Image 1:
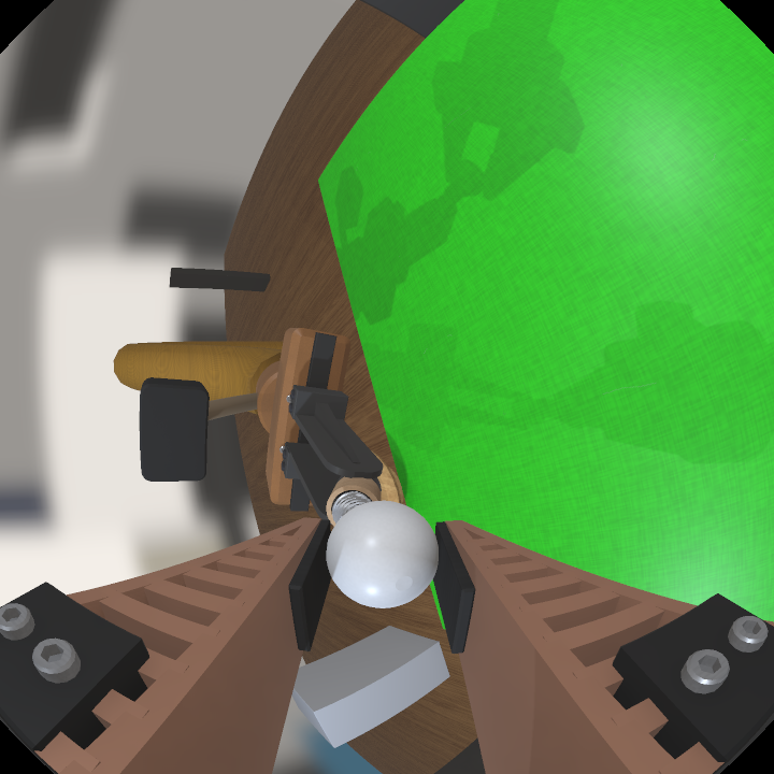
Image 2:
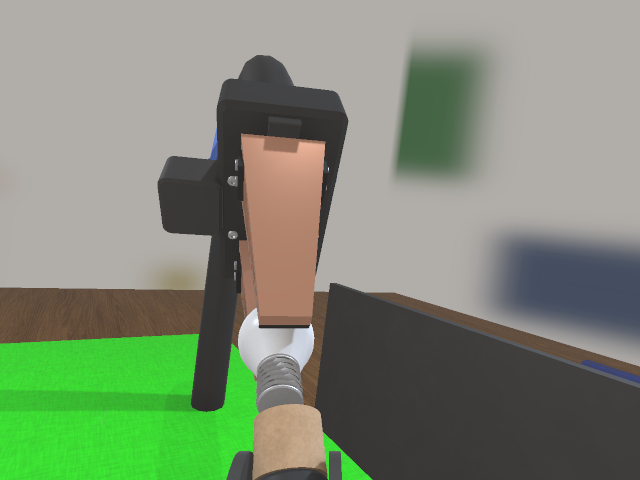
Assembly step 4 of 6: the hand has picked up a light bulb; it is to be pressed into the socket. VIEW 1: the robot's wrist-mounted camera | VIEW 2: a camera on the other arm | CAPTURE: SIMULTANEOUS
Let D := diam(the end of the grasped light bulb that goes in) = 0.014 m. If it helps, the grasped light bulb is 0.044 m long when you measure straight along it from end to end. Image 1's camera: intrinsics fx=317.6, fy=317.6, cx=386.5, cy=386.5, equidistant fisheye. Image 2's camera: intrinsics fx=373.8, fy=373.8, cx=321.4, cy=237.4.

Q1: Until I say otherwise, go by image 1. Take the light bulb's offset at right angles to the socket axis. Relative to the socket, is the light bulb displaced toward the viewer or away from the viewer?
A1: Toward the viewer
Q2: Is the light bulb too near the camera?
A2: Yes
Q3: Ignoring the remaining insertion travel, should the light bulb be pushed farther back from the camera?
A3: Yes.
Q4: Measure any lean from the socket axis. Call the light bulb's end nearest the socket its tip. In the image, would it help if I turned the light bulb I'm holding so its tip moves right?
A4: Yes
